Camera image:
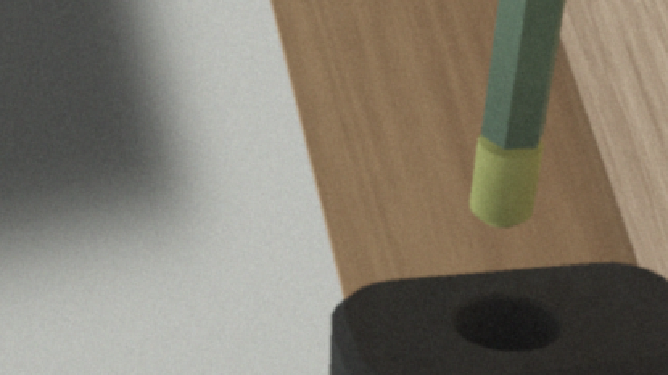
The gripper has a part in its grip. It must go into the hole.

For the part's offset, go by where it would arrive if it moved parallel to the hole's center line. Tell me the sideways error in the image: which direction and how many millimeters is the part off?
Left, 2 mm
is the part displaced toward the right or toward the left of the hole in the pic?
toward the left
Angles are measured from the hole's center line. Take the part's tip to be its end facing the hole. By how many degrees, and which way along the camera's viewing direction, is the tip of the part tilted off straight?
10° away from the camera
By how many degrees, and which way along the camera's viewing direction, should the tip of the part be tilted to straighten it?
10° toward the camera
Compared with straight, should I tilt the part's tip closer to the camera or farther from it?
Closer to the camera.
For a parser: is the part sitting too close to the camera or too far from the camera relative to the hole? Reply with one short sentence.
It is too far from the camera.
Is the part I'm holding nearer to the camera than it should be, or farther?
It's farther than it should be.
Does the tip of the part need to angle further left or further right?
Further right
